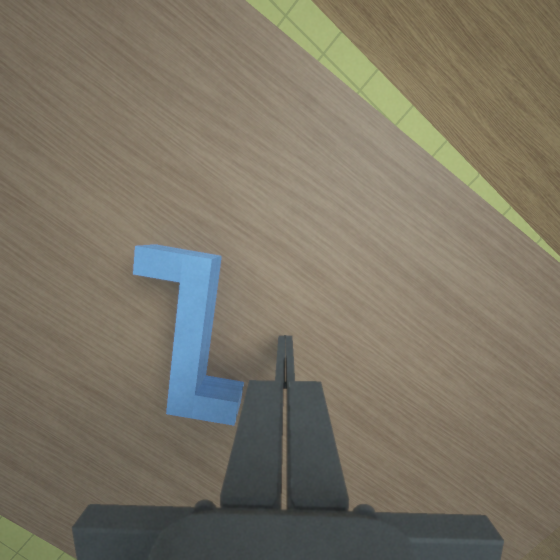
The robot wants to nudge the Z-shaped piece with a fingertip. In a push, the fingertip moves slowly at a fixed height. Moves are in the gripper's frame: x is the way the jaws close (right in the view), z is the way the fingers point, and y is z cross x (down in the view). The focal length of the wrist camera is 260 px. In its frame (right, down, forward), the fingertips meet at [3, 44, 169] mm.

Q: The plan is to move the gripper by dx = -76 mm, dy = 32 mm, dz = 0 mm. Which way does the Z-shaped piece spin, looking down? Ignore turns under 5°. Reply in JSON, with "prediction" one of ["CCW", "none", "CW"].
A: {"prediction": "CW"}
